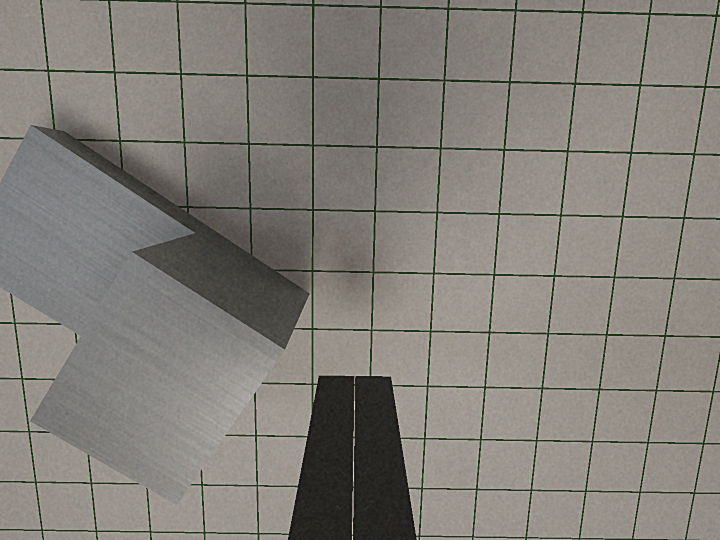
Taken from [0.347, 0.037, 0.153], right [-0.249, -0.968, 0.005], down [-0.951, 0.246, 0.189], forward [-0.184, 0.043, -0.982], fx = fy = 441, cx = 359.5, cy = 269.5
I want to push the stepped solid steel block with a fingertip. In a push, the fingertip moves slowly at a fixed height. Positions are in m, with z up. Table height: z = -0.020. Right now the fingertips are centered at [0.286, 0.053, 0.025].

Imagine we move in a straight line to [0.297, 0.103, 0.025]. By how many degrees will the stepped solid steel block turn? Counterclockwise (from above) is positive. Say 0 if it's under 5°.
-14

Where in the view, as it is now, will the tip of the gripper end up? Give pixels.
[193, 396]

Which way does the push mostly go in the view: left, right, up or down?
left

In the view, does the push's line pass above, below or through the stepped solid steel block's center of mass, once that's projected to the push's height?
Below it
